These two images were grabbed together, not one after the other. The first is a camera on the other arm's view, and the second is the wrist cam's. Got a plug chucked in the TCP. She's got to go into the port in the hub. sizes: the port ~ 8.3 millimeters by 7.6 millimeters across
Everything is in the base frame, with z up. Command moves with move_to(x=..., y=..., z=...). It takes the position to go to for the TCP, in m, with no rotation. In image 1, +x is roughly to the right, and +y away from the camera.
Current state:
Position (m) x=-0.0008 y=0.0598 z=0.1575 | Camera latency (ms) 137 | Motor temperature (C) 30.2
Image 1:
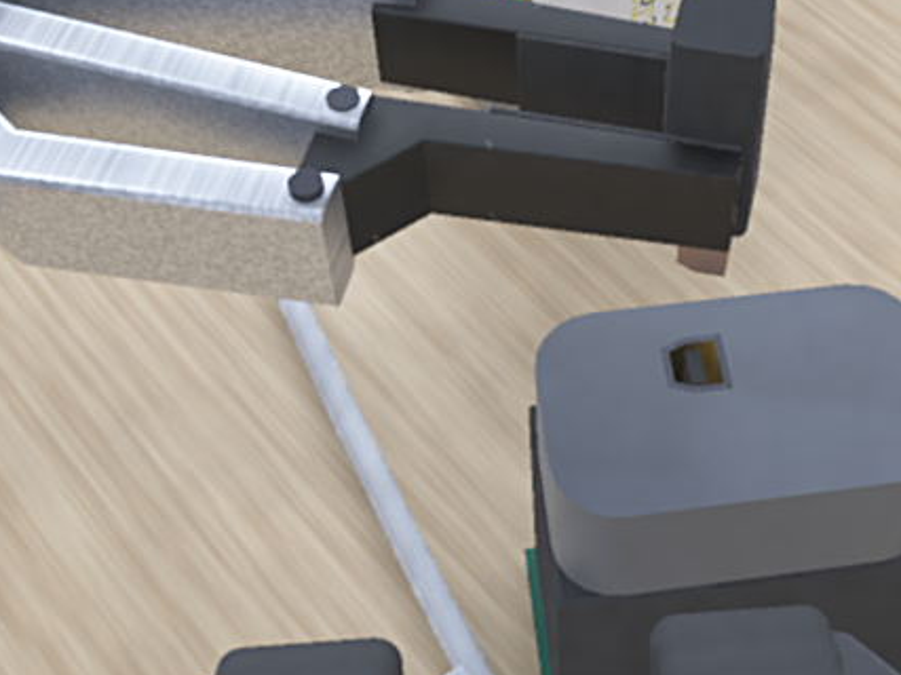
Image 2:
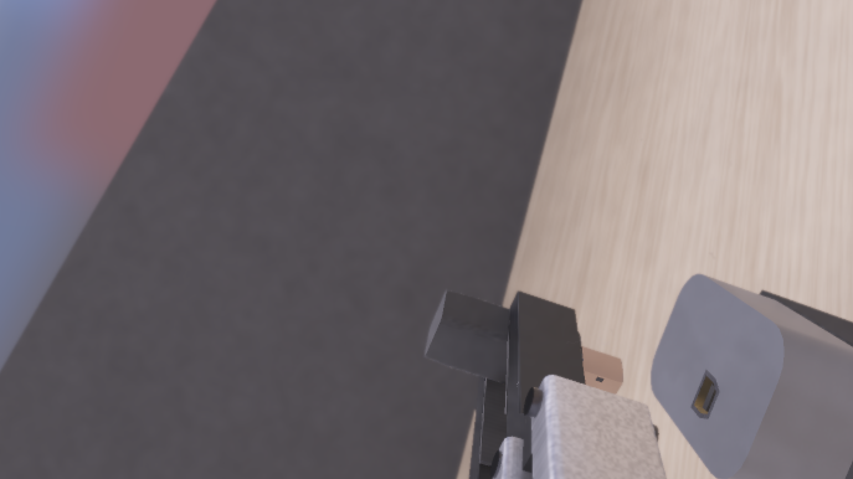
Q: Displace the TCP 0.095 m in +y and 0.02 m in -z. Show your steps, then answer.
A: Now at x=-0.0008 y=0.0598 z=0.1575
Move by x=0.0000 y=0.0950 z=-0.0200
x: -0.0008 + 0.0000 = -0.0008
y: 0.0598 + 0.0950 = 0.1548
z: 0.1575 - 0.0200 = 0.1375
Answer: move_to(x=-0.0008, y=0.1548, z=0.1375)
